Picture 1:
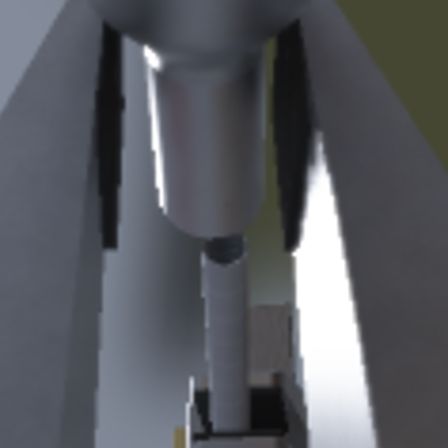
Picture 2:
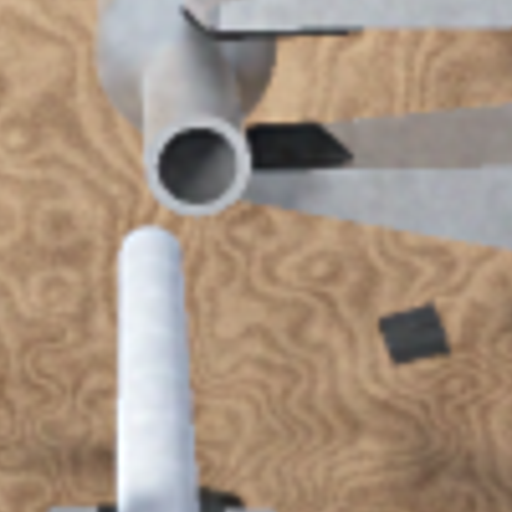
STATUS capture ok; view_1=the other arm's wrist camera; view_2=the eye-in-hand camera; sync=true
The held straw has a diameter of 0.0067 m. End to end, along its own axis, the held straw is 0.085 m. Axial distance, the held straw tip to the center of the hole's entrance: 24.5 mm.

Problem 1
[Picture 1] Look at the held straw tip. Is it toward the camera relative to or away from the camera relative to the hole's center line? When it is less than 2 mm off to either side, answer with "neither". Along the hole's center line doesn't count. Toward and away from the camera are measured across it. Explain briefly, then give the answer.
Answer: Picture 1: tip at (224, 246), hole at (211, 192)
Picture 2: tip at (151, 255), hole at (197, 166)
Let g be the gap along the axis, d the offset away from picture 1's camera, and s the offset to the right in picture 1
s ≈ 1.4 mm
In picture 1 it looks 7.7 mm out along the axis: 0.52 g - 0.85 d + 0.01 s = 7.7
In picture 2 it looks -6.0 mm across the axis (right is positive): -0.99 d - 0.13 s = -6.0
Solving: g = 24.4 mm, d = 5.9 mm
So: Away
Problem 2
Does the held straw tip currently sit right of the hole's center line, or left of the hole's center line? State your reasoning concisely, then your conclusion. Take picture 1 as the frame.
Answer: Tip at (224, 246), hole at (211, 192)
Gap along the axis ≈ 24.5 mm
Pushed straight in, it lands at (221, 152)
Its miss has a component of 11.5 px right
Scale that way ≈ 7.97 px/mm
Offset = 11.5 / 7.97 = 1.4 mm
So: Right
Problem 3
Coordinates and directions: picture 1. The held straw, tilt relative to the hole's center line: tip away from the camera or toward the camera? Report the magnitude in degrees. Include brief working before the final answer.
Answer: Tip at (224, 246)
50 mm back along its center line: (228, 386)
If it were straight, that would be at (228, 386)
The difference has a component of 0.0 px away from the camera
At about 5.51 px/mm, that's 0.0 / 5.51 = 0.0 mm
Its back end leans asin(0.0 / 50) = 0° that way
So: 0 degrees
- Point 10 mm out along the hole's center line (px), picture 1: (213, 232)
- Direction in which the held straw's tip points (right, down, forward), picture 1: [-0.04, -0.64, -0.77]
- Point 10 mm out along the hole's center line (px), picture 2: (200, 196)
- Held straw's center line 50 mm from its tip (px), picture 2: (157, 491)
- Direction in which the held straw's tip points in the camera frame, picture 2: [0.01, -0.53, 0.85]
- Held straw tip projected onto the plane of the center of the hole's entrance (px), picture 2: (149, 177)
